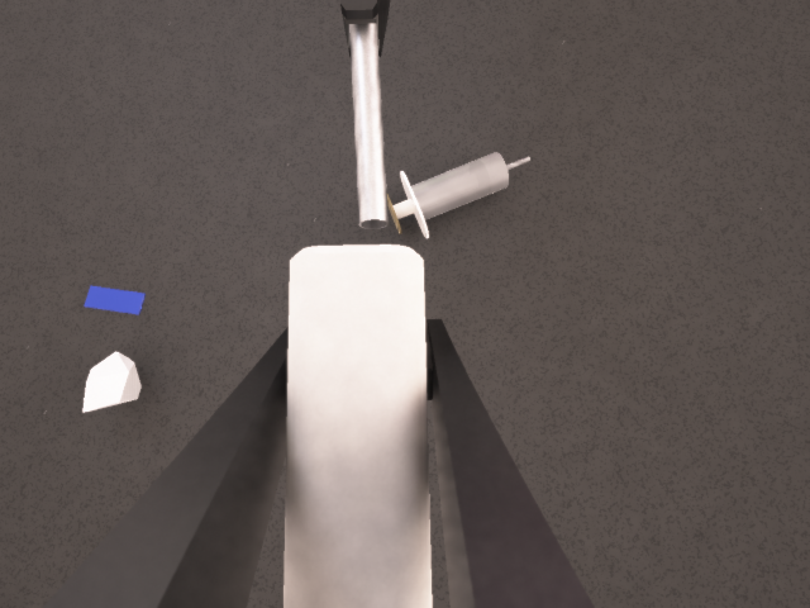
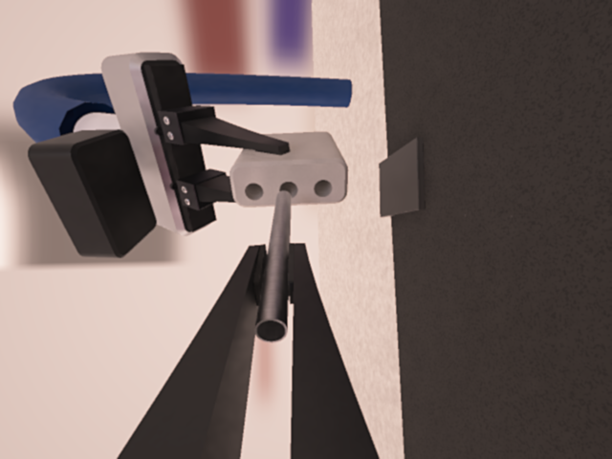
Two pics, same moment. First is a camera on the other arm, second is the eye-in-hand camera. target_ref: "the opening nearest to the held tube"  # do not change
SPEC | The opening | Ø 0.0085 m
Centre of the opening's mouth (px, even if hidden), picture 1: [379, 276]
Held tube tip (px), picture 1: [373, 224]
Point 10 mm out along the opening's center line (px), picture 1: [378, 232]
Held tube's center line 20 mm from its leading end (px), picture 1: [369, 138]
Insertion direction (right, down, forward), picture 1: [0.02, 0.99, -0.12]
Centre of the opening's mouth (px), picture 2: [288, 190]
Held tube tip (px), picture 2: [283, 198]
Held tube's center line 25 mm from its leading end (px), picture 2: [281, 223]
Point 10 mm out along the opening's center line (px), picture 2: [288, 198]
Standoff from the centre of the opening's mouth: 11 mm
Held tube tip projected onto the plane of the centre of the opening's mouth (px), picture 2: [284, 188]
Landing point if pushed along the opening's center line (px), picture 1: [374, 274]
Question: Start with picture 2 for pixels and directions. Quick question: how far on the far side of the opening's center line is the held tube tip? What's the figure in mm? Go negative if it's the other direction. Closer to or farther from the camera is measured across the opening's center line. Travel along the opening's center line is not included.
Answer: -1
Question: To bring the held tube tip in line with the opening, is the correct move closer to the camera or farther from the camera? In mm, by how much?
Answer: 1 mm farther
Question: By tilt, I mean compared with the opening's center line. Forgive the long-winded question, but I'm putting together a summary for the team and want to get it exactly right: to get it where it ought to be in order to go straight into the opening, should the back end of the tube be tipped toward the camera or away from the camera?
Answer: Away
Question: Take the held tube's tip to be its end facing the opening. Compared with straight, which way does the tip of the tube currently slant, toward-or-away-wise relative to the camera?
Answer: Away from the camera
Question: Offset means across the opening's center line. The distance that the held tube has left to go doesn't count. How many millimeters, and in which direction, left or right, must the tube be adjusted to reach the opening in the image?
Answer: 2 mm, right
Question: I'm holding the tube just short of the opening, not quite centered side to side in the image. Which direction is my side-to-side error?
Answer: Leftward.
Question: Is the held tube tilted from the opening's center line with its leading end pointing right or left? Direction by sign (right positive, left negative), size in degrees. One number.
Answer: 0
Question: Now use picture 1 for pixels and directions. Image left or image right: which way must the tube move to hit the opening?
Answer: Image right
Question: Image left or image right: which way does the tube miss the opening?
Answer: Image left
